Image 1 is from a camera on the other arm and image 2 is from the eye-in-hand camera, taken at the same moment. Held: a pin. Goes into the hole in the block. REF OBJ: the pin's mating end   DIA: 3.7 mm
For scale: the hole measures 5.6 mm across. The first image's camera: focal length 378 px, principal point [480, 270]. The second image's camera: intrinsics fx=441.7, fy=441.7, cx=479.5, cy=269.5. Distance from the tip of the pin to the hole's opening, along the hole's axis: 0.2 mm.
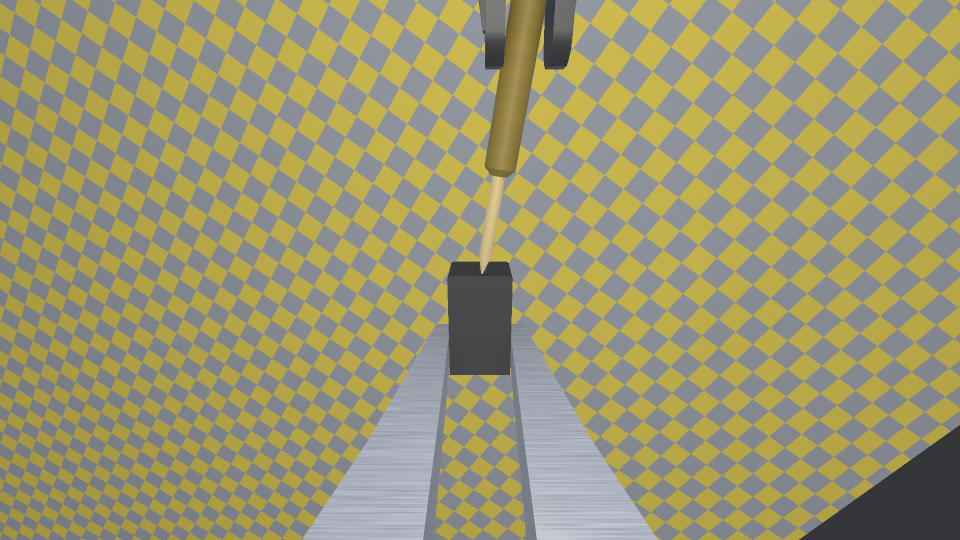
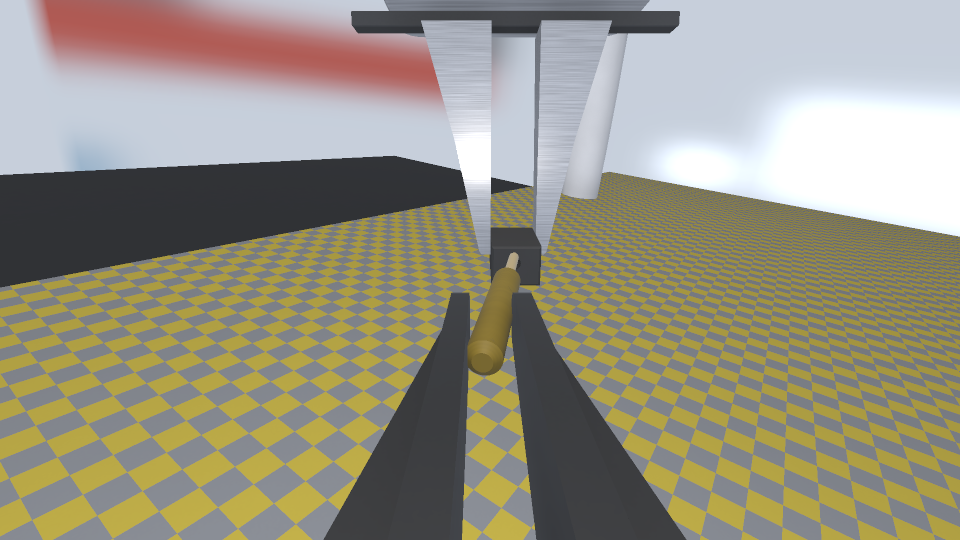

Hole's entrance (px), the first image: [483, 269]
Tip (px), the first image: [482, 273]
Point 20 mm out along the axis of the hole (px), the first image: [483, 205]
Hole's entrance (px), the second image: [513, 263]
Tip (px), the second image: [515, 253]
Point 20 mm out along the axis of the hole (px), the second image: [517, 281]
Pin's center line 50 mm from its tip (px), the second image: [500, 303]
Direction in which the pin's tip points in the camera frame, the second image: [0.16, -0.32, 0.93]
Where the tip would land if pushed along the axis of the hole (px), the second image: [515, 253]
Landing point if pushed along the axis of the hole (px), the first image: [482, 274]
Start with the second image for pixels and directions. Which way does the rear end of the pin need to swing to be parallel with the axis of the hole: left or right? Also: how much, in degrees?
Right, 9 degrees
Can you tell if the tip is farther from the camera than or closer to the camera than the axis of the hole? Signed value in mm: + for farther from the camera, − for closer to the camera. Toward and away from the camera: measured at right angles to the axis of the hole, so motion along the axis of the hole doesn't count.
-4
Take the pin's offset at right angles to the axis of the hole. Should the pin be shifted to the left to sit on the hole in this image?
Yes
